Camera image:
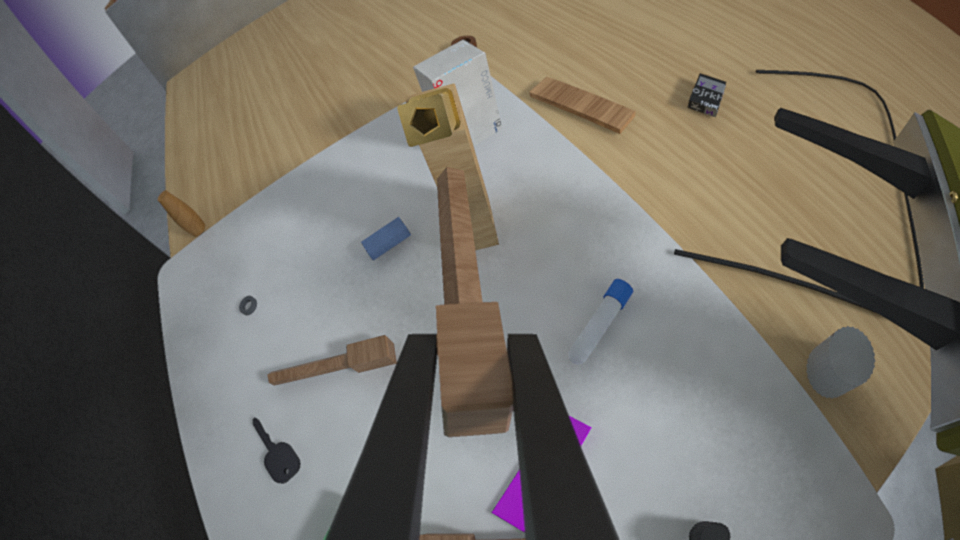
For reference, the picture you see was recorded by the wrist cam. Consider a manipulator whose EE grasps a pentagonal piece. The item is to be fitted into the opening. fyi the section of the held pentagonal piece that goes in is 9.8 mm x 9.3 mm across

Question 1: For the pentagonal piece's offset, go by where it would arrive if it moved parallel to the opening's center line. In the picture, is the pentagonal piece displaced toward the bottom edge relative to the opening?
Yes

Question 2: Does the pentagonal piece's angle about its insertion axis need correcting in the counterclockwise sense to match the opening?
Yes.

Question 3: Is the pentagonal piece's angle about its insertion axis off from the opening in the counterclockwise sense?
No.

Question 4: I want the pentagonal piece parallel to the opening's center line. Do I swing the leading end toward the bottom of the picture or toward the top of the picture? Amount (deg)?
down, 21°

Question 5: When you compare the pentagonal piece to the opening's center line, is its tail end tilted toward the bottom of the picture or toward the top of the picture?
down

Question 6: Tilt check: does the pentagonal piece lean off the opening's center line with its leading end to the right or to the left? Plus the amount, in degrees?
left, 5°

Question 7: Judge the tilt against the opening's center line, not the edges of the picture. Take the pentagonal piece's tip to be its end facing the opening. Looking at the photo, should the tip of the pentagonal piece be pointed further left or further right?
It should be pointed further right.

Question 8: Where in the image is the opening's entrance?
(424, 120)

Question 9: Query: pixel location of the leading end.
(451, 177)

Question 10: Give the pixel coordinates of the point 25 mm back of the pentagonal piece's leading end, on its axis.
(456, 222)

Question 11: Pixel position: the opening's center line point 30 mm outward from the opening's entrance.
(414, 128)

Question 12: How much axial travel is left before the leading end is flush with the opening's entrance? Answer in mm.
Unclear when looking along the axis: about 15 to 33 mm. A look from the side would help.

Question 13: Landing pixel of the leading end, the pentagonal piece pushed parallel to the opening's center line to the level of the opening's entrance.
(453, 168)
